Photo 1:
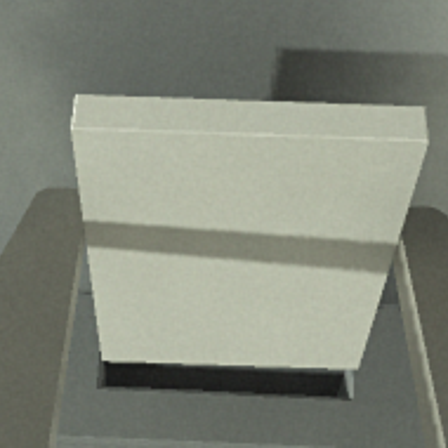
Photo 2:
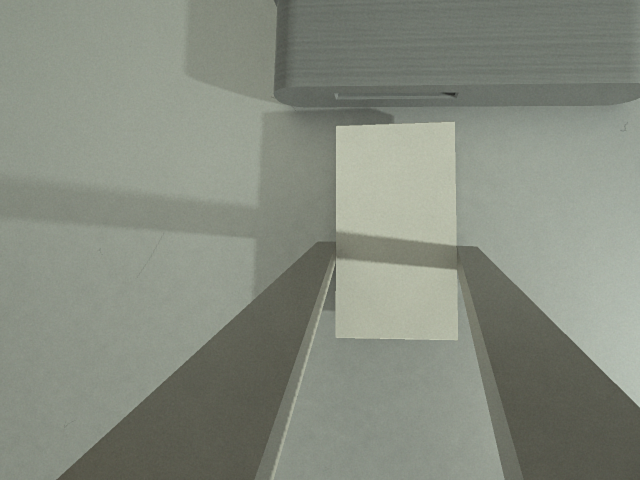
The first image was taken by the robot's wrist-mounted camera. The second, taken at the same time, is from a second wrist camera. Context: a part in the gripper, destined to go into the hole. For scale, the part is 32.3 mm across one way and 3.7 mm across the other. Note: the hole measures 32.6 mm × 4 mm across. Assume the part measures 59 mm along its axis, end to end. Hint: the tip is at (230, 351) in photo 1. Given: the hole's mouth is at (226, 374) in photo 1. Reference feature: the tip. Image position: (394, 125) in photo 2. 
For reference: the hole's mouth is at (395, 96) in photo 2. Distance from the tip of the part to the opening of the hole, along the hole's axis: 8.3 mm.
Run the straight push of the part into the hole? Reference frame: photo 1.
Yes. It's lined up and straight, so slide it straight in.
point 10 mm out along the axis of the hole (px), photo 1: (231, 345)
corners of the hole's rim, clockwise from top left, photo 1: (104, 353), (347, 365), (349, 395), (101, 384)
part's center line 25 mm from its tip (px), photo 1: (237, 269)
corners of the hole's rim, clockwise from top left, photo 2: (336, 94), (456, 93), (454, 97), (338, 98)
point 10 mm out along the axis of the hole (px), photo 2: (394, 131)
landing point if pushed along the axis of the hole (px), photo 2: (395, 95)
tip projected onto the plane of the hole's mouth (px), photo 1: (226, 375)
